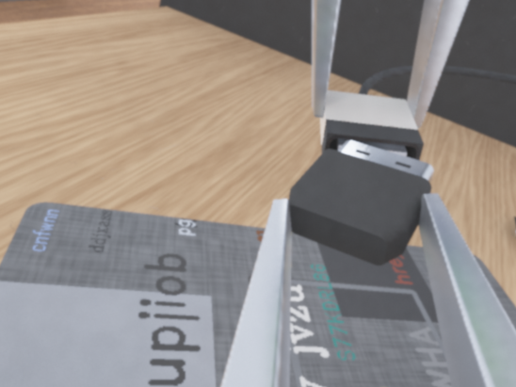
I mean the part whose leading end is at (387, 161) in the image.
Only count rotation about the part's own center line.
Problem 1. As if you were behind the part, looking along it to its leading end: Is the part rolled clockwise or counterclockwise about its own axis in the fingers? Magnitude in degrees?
2.5° clockwise
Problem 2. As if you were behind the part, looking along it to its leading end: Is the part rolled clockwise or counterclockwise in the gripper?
clockwise
